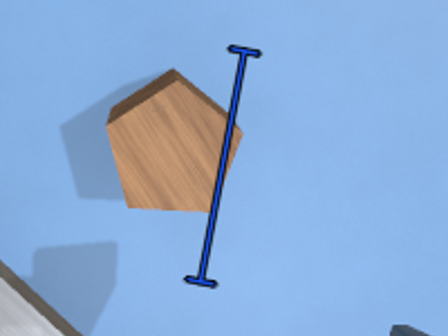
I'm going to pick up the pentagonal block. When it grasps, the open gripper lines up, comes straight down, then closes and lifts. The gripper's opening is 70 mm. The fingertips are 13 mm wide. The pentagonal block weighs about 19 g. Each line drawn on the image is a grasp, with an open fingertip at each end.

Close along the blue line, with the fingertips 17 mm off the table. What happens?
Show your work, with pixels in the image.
Open fingertips: [200, 281] and [244, 51]
Way in: clear.
The fingers overlap it by 16 mm from their tips.
Width at the pads: 28 mm
Once gripped, the pads press on it about 20° from head-on.
Weight: about 19 g
Center of mass: [171, 140], 14 mm horizontally from the middle of where it's gripped
The pads can hold that.
Answer: It's held firmly, and lifts cleanly.
